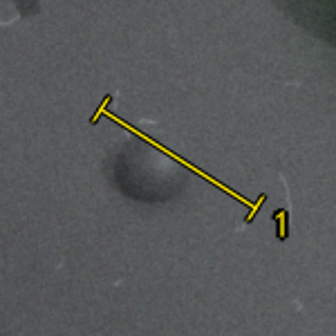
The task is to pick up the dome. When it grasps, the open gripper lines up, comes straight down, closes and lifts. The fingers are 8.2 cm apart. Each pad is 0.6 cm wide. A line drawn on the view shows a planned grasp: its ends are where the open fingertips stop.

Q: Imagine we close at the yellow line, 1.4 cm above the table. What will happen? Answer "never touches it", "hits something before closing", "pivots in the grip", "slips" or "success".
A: slips
